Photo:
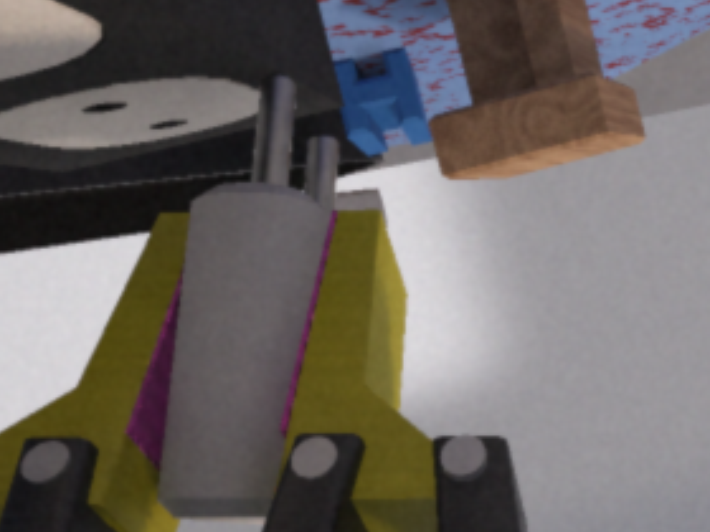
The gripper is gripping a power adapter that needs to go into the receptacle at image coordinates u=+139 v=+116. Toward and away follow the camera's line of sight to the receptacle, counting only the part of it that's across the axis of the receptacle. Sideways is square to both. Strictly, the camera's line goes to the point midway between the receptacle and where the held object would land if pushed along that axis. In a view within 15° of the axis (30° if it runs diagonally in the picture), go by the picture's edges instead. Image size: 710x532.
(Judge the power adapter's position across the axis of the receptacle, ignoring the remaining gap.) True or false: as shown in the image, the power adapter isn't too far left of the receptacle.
True

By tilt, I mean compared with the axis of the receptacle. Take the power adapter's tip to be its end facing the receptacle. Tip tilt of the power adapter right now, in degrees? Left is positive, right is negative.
-18°

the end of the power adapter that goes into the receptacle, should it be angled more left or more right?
left

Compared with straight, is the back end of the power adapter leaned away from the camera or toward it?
Toward the camera

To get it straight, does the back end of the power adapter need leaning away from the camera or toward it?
Away from the camera
